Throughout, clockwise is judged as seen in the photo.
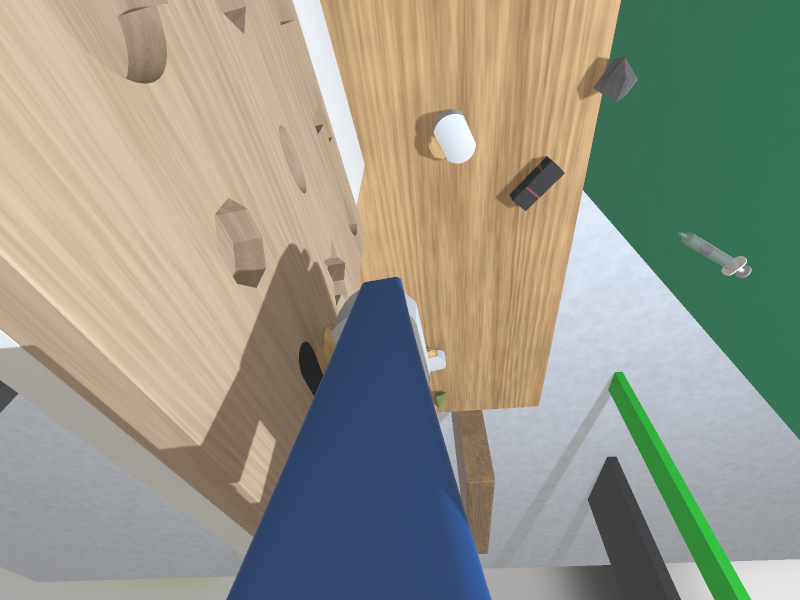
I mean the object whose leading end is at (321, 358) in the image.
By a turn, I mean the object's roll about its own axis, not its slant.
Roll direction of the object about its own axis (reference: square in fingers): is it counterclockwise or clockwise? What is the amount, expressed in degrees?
clockwise, 10°
